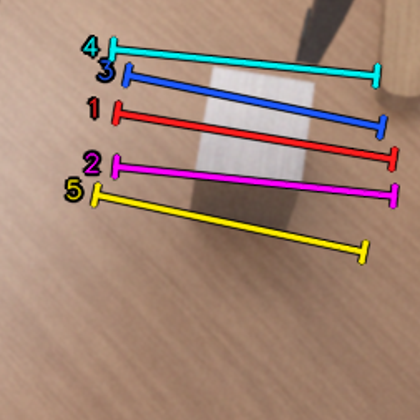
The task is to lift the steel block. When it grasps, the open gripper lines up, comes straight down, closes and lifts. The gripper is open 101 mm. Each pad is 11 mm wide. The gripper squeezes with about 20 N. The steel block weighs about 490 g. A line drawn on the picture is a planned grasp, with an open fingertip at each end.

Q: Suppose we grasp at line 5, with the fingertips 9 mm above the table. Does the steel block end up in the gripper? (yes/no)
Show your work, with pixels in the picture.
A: Open fingertips: [96, 194] and [363, 252]
Way in: clear.
The fingers overlap it by 30 mm from their tips.
Width at the pads: 36 mm
Once gripped, the pads press on it head-on.
Weight: about 490 g
Center of mass: [249, 151], 22 mm horizontally from the middle of where it's gripped
The pads can hold that.
Answer: yes
